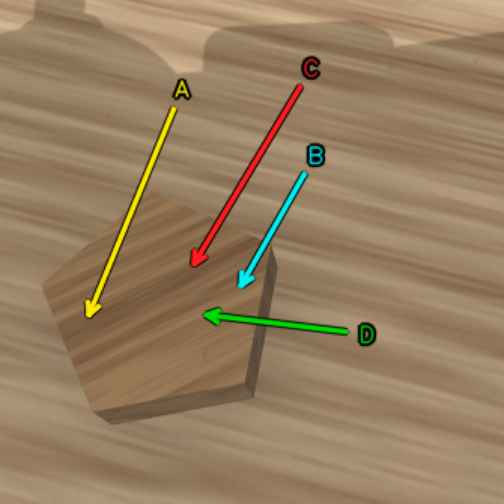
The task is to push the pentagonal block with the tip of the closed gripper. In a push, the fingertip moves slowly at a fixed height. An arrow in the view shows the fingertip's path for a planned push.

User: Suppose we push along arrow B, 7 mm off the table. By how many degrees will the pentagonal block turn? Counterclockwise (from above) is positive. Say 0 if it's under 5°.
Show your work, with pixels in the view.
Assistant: The push goes from (304, 174) to (241, 285).
In the view, it goes mostly down.
The center of mass is at (167, 309).
The push's line passes right of the center of mass.
Pushing down, right of the center of mass, turns it clockwise.
Answer: -28
